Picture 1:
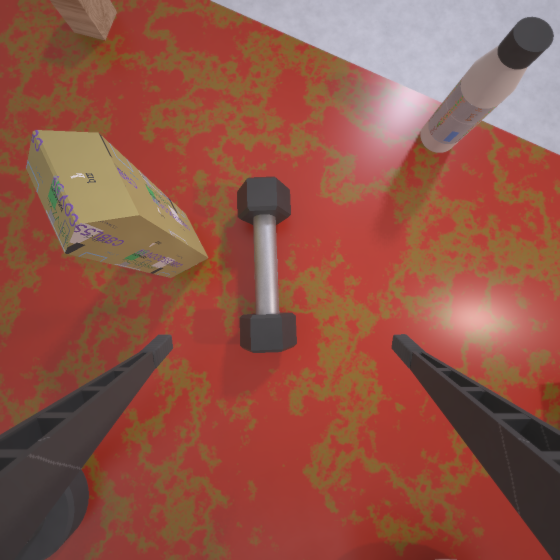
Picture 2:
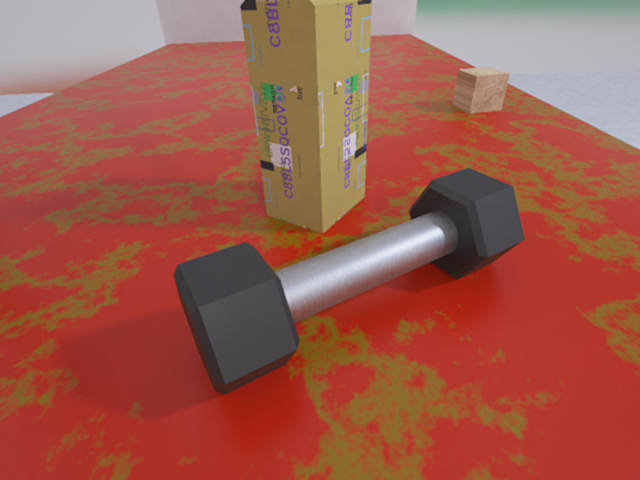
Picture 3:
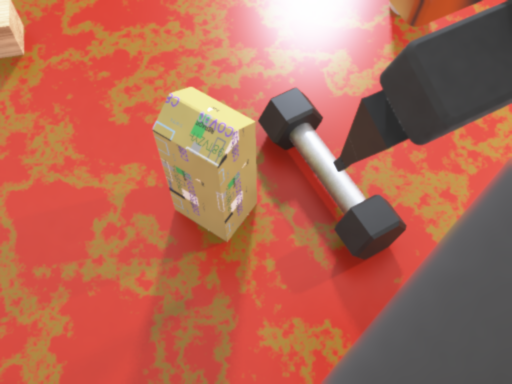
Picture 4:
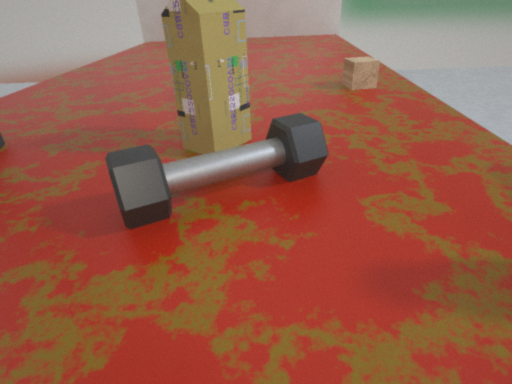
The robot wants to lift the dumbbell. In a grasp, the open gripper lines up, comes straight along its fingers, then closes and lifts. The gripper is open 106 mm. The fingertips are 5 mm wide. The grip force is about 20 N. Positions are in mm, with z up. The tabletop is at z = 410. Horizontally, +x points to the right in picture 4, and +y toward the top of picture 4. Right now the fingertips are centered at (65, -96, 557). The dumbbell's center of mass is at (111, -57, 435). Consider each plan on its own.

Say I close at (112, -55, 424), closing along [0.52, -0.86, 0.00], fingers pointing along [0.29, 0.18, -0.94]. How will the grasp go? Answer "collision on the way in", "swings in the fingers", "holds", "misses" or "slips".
holds

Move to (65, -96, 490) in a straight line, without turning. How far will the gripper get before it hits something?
All the way

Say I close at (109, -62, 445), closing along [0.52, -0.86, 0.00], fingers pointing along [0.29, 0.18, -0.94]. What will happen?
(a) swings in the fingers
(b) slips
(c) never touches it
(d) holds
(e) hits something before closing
b

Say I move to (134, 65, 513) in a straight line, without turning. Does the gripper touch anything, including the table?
Yes

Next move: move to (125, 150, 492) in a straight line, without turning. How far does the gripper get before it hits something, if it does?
About 81 mm

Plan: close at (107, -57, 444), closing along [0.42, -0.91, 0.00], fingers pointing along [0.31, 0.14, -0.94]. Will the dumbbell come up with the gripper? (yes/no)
no

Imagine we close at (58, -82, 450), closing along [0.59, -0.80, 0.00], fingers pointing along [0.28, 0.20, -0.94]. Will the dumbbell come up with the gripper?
No

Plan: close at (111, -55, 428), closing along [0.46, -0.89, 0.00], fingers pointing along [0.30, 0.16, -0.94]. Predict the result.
It's held firmly, and lifts cleanly.
